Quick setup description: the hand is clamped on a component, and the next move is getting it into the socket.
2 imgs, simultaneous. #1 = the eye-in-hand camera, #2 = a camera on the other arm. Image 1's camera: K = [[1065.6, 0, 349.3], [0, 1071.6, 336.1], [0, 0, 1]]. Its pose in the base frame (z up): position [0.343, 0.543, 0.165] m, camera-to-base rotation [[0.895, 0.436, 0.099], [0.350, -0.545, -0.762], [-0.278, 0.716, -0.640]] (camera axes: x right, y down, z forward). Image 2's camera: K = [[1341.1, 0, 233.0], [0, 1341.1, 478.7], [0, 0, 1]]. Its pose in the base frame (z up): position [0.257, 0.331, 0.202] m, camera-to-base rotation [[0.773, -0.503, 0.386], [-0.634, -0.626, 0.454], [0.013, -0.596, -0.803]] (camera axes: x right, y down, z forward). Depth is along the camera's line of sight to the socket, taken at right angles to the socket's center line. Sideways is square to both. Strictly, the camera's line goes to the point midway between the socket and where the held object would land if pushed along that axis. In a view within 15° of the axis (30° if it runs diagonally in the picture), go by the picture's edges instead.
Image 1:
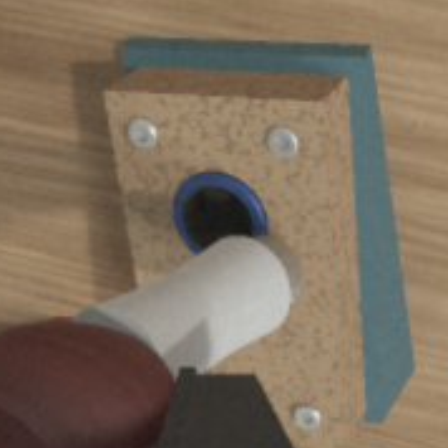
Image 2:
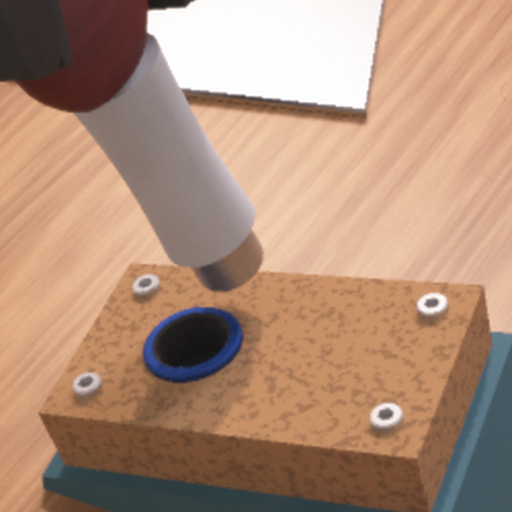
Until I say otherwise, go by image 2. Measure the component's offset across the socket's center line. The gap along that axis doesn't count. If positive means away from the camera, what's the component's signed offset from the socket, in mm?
+5.9 mm
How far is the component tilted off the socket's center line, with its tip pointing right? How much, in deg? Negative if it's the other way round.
11
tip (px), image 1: [271, 270]
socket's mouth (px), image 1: [217, 222]
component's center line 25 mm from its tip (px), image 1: [166, 334]
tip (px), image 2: [232, 266]
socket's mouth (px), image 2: [190, 339]
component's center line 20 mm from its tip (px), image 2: [166, 160]
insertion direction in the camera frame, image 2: [0.24, 0.65, 0.72]
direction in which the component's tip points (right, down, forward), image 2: [0.42, 0.57, 0.71]
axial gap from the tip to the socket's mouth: 5.1 mm
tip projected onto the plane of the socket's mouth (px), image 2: [241, 294]
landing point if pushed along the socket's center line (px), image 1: [285, 253]
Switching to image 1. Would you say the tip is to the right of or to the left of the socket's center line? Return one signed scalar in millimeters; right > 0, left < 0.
9.8
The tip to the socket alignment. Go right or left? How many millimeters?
9.8 mm left
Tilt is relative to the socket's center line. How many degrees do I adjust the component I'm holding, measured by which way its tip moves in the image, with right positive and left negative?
-11°
